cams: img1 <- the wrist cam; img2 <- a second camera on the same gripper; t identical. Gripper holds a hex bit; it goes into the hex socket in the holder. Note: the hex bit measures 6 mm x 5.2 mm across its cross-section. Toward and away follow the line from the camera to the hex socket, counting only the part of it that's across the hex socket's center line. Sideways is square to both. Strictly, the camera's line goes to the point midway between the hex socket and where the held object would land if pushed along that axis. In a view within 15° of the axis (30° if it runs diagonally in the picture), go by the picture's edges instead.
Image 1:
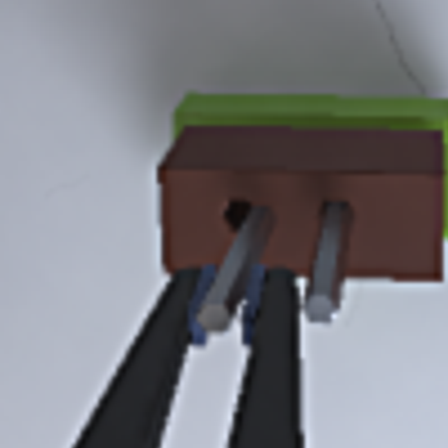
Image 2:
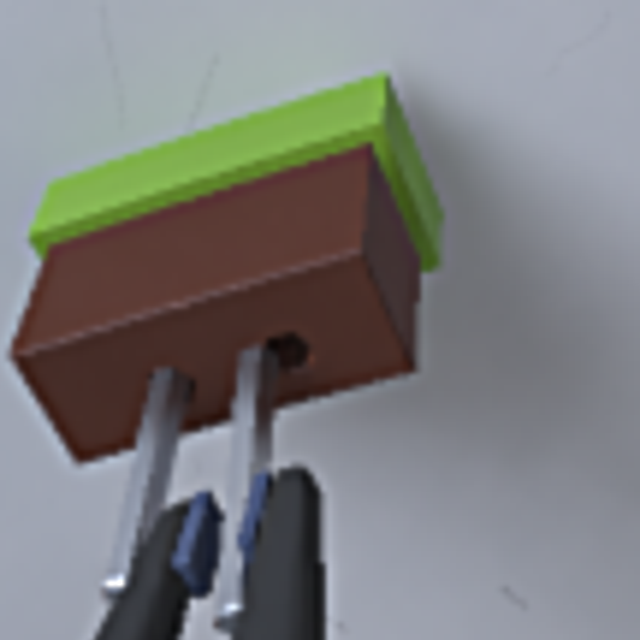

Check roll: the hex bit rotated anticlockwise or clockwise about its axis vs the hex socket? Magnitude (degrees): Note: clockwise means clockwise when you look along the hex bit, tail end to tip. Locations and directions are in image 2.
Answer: Hard to tell from this view: probably between 6° clockwise and 29° anticlockwise. I'd look again from closer, or from another side.
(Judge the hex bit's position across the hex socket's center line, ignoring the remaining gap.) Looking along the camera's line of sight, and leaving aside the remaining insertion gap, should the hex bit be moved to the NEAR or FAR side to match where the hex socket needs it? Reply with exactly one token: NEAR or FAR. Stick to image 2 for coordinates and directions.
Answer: NEAR
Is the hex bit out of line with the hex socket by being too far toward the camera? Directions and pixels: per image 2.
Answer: No
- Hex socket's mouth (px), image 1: (239,215)
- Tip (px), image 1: (262,218)
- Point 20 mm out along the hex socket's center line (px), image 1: (223,256)
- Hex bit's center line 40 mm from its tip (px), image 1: (223,300)
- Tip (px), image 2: (258,360)
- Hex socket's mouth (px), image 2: (288,353)
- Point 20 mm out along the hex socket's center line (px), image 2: (275,450)
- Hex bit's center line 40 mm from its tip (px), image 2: (240,576)
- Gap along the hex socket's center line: 0.3 mm
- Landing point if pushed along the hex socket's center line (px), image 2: (259,359)
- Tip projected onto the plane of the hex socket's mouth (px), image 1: (262,218)
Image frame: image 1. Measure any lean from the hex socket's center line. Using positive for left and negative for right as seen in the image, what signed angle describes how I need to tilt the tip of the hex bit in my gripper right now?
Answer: 2°
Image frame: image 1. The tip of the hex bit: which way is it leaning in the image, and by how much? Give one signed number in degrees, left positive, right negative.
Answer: -2°
